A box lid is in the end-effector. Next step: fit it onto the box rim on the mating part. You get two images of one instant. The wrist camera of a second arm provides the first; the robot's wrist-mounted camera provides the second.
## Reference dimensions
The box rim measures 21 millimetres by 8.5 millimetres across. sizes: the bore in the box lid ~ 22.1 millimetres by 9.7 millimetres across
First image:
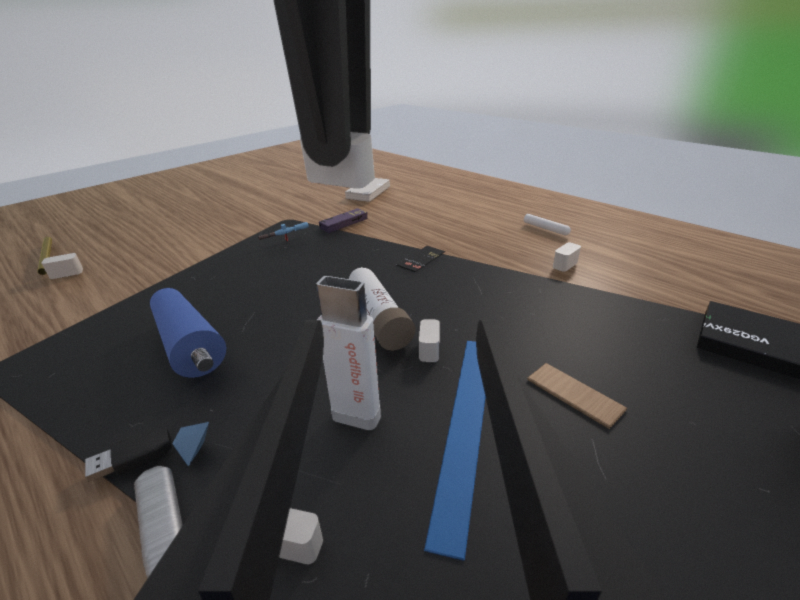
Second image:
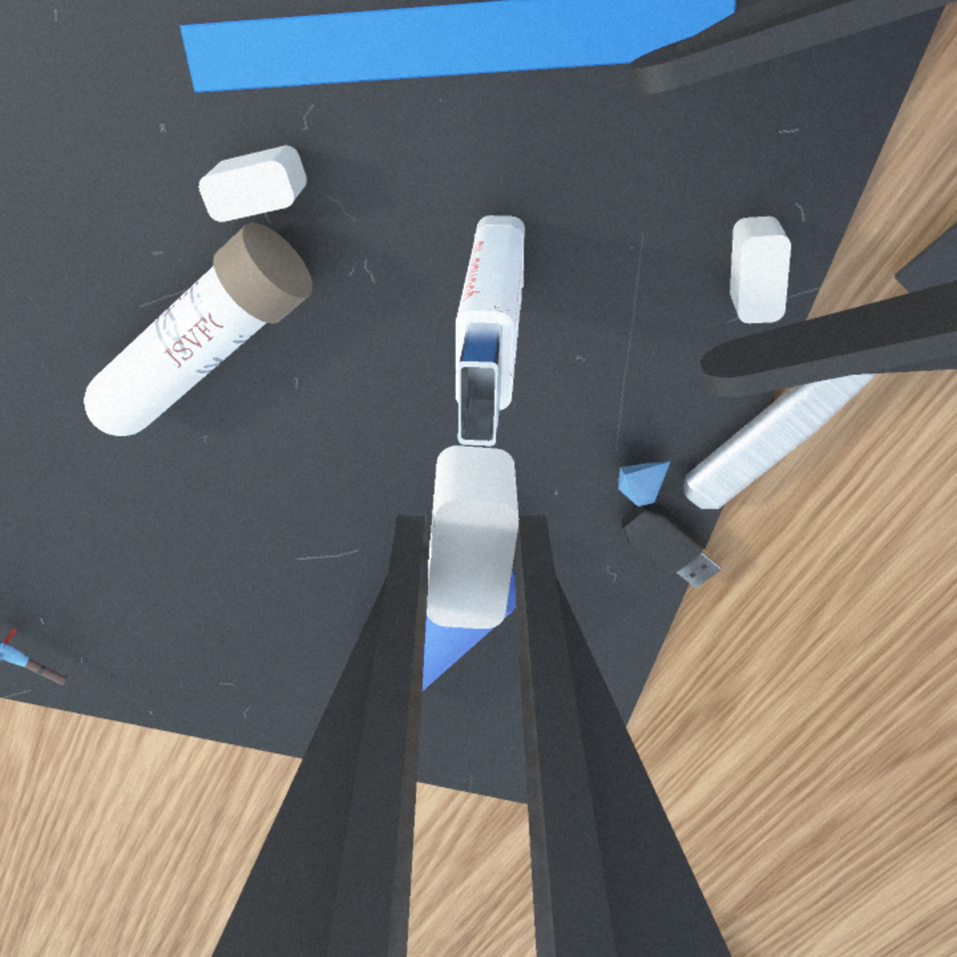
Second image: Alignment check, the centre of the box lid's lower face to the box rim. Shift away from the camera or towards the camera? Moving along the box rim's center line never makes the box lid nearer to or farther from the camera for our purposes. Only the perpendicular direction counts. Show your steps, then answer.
The second image: leading end at (470, 509), box rim at (477, 404)
The first image: leading end at (341, 179), box rim at (340, 283)
Let g be the gap along the axis, d the offset away from the second image's camera, and s the offset to the right in the second image
s ≈ 1.7 mm
In the second image it looks 17.9 mm out along the axis: 0.5 g + 0.87 d - 0.01 s = 17.9
In the first image it looks 39.7 mm out along the axis: 0.87 g + 0.3 d - 0.41 s = 39.7
Solving: g = 49.1 mm, d = -7.6 mm
Final answer: Away

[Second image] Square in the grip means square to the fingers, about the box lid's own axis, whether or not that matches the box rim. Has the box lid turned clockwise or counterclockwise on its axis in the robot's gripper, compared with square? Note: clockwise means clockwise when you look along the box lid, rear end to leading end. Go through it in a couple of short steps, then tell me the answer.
Across its leading end, its midline runs from (433, 506) to (507, 511)
Square in the fingers, that would run from (433, 509) to (508, 508)
So it's rolled about 5° clockwise
Final answer: Clockwise

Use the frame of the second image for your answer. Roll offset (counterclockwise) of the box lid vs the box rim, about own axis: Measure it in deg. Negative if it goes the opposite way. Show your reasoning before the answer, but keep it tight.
Across its leading end, its midline runs from (433, 506) to (507, 511)
Matched to the box rim, that would run from (433, 508) to (508, 509)
So it's rolled about 5° clockwise
Final answer: -5

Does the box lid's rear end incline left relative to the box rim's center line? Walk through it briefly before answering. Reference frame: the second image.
Leading end at (470, 509)
10 mm back along its center line: (470, 544)
If it were straight, that would be at (465, 544)
The difference has a component of 5.3 px right
At about 6.13 px/mm, that's 5.3 / 6.13 = 0.9 mm
Its rear end leans asin(0.9 / 10) = 5° that way, so its leading end points left
Final answer: No
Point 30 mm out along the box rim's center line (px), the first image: (332, 221)
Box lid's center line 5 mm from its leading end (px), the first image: (339, 166)
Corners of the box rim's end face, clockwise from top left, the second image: (458, 360), (497, 362), (495, 446), (458, 444)
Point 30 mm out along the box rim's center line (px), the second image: (465, 480)
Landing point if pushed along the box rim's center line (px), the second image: (489, 375)
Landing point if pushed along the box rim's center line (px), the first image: (352, 288)

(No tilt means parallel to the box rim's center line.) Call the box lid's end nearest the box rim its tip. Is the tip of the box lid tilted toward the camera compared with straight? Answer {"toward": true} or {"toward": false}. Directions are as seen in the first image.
{"toward": false}

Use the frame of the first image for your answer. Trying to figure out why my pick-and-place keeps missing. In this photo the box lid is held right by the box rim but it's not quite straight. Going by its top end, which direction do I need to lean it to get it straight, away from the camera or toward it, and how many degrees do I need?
Away from the camera, 5°
